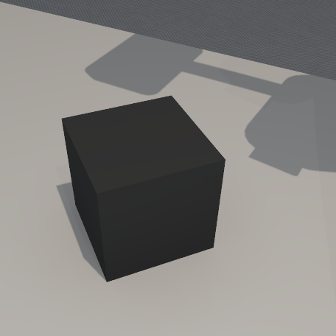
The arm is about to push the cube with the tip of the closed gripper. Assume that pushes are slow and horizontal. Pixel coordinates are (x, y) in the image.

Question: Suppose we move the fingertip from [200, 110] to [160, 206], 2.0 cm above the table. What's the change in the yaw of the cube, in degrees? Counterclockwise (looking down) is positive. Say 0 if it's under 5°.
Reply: -13

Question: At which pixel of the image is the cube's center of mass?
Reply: [140, 185]

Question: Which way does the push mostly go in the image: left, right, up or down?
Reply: down
